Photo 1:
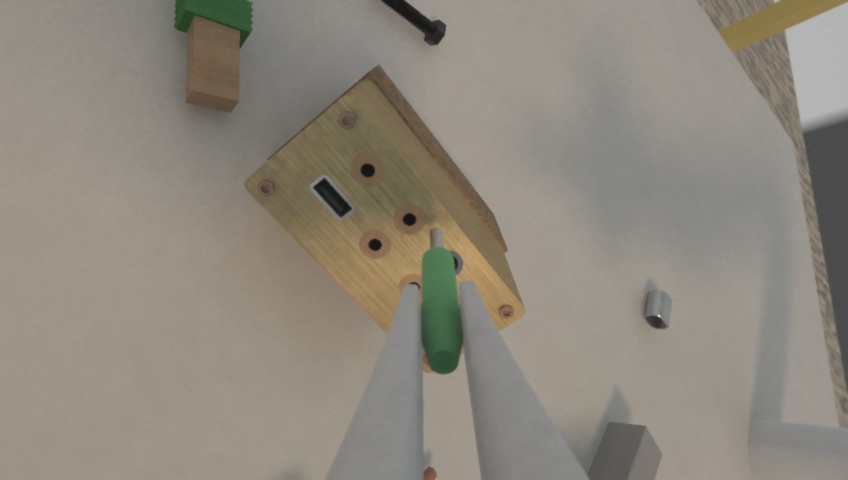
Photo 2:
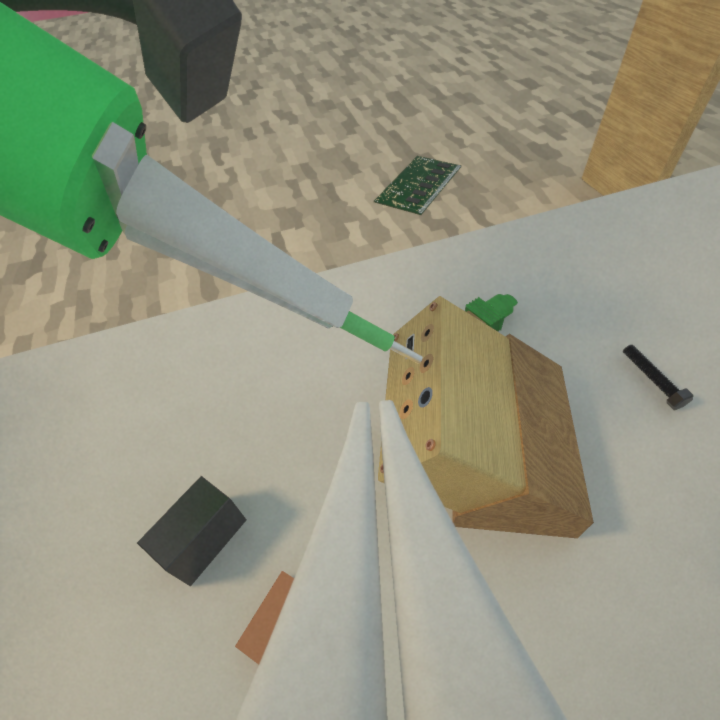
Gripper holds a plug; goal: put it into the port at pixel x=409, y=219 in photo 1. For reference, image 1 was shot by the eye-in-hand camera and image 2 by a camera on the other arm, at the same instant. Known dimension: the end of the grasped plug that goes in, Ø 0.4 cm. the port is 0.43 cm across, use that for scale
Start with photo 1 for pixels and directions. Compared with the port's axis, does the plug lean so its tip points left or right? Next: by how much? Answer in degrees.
0 degrees
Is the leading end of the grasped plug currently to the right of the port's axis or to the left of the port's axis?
right
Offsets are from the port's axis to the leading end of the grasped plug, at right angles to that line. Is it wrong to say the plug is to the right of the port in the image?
No
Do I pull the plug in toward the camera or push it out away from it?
Pull it in toward the camera, 1.1 mm.
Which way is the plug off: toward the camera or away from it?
Away from the camera, 1.1 mm.
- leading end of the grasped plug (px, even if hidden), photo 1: [436, 233]
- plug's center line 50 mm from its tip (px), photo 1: [442, 336]
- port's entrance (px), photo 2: [426, 363]
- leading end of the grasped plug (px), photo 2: [420, 360]
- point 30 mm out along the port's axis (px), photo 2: [375, 335]
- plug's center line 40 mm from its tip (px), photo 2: [346, 320]
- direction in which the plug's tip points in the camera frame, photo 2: [0.83, 0.42, 0.38]
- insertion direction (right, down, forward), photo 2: [0.83, 0.42, 0.38]
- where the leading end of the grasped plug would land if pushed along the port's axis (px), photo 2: [433, 367]
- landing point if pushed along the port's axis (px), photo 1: [435, 222]
